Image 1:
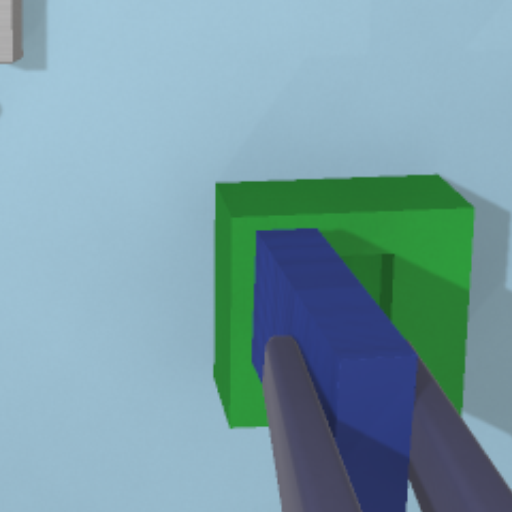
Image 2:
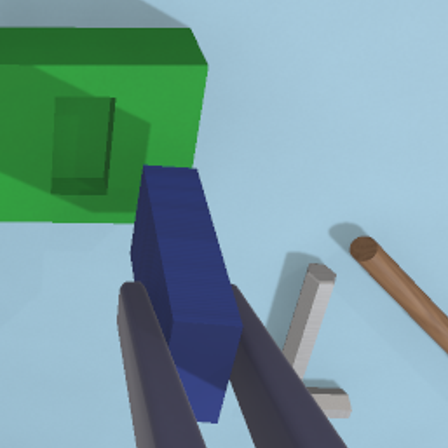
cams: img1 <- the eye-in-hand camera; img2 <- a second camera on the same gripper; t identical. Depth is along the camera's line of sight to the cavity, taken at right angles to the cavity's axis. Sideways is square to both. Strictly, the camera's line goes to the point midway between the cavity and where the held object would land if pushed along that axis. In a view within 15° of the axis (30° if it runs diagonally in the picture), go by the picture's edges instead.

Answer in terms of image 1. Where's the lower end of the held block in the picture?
(283, 295)
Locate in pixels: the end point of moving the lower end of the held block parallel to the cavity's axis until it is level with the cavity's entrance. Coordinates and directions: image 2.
(154, 186)
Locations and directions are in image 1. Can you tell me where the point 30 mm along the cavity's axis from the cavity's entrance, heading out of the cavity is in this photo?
(439, 450)
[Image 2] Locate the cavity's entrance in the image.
(82, 147)
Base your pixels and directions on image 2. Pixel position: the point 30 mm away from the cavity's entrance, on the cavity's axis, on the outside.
(103, 275)
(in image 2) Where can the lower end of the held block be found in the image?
(162, 212)
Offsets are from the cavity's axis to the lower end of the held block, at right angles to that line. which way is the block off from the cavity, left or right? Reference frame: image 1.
left
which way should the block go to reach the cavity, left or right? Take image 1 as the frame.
right
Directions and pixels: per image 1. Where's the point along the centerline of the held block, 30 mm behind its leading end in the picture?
(364, 426)
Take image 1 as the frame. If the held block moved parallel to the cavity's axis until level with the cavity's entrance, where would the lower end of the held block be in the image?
(271, 272)
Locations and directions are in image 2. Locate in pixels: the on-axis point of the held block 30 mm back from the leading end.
(193, 358)
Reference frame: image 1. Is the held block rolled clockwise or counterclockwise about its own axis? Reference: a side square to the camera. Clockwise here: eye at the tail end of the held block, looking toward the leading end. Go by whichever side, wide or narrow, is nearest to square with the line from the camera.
Clockwise
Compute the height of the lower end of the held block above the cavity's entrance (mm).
6.9 mm
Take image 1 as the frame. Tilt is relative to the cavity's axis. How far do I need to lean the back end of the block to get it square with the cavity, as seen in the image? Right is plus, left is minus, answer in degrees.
-3°
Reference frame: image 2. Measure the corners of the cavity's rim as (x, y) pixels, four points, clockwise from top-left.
(55, 96), (116, 97), (106, 195), (50, 194)
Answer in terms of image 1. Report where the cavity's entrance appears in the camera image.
(358, 321)
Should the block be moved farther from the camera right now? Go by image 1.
Yes
